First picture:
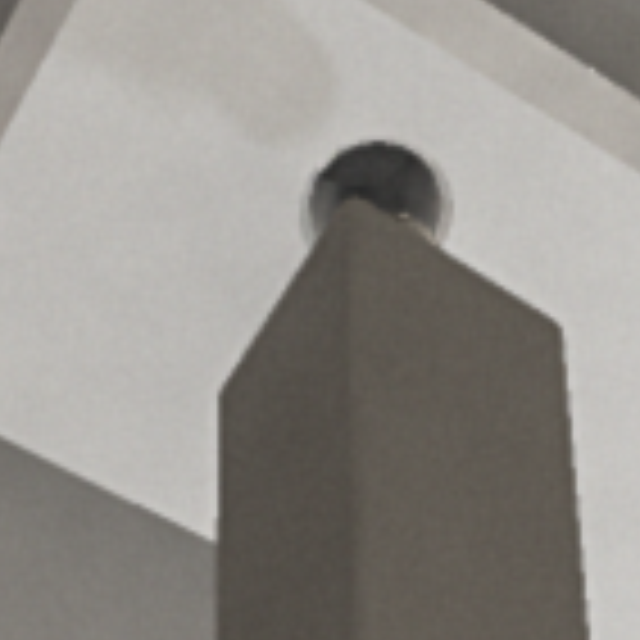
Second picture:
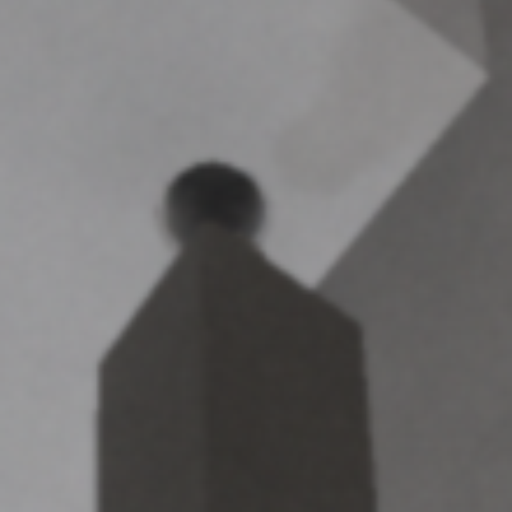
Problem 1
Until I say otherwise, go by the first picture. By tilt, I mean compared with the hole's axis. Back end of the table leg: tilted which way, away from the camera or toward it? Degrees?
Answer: Toward the camera, 2°

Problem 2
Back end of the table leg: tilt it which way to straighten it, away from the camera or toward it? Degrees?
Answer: Away from the camera, 2°

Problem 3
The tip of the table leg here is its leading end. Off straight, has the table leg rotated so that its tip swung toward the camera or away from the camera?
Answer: Away from the camera

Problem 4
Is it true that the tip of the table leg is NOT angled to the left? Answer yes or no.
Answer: yes

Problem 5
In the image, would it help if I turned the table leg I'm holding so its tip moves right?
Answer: No

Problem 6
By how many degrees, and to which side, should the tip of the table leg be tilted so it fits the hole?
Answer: 5° to the left

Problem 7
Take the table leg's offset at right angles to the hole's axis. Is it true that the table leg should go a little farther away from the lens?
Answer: Yes

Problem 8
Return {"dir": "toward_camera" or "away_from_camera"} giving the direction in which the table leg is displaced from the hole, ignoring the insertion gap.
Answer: {"dir": "toward_camera"}

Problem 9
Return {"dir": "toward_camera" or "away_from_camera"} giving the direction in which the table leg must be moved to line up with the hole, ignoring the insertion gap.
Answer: {"dir": "away_from_camera"}
